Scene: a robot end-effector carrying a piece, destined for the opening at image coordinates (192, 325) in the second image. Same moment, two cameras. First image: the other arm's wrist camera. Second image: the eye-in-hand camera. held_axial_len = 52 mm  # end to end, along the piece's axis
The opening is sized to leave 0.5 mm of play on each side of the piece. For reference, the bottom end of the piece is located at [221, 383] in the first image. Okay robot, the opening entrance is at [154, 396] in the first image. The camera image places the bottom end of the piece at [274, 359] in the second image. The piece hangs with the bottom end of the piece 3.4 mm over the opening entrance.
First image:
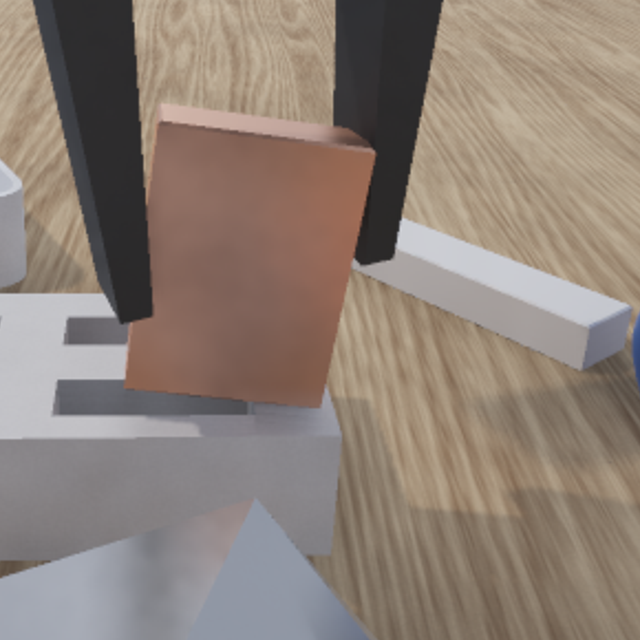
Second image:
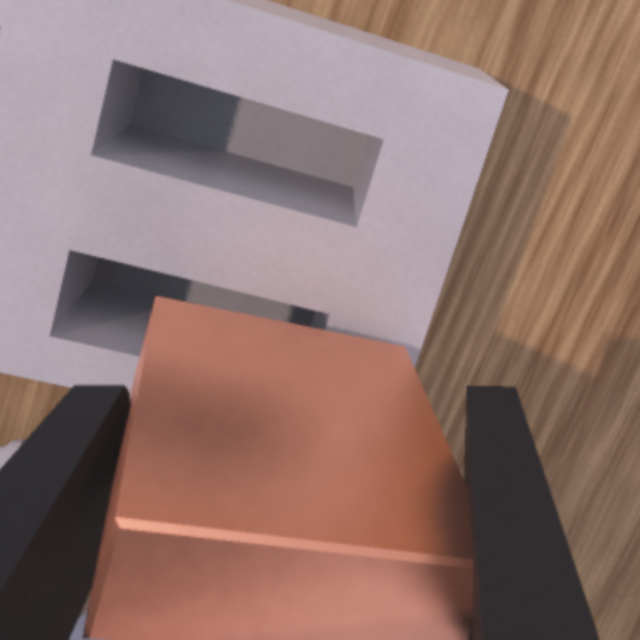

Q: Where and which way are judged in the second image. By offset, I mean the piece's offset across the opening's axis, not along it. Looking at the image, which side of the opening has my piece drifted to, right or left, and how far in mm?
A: Right, 13.0 mm
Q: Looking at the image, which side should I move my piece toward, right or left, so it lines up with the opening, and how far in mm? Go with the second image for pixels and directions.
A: Left, 13.0 mm
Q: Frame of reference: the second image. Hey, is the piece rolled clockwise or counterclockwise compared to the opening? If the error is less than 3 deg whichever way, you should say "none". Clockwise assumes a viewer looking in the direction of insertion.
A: none
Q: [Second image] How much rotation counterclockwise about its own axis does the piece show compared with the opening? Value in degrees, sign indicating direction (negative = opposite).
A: -0.5
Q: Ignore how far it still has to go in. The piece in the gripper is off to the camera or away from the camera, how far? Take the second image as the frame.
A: Away from the camera, 1.0 mm.
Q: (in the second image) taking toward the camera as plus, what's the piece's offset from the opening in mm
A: -1.0 mm
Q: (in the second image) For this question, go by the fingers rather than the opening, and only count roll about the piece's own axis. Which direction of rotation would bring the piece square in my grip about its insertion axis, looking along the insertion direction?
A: Counterclockwise
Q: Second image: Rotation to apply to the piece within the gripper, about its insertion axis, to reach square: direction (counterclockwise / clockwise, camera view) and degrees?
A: counterclockwise, 17.9°
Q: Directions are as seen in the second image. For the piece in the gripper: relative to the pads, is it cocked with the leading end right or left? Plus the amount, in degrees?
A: left, 12.9 deg
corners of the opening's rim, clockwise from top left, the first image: [57, 379], [249, 378], [255, 414], [51, 416]
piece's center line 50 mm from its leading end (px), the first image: [263, 136]
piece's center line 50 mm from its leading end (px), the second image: [301, 588]
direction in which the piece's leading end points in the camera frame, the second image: [-0.25, -0.30, 0.92]
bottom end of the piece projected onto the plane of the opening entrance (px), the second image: [275, 349]
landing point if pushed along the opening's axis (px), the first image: [220, 398]
